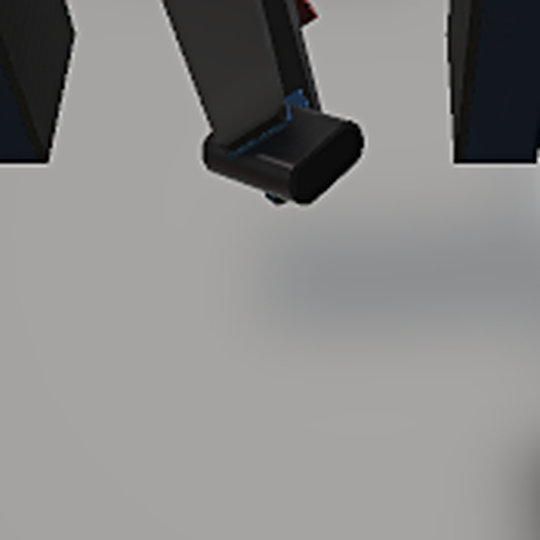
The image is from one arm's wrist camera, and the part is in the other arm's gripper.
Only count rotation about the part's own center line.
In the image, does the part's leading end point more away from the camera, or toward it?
toward
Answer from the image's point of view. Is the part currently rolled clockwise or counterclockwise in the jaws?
clockwise
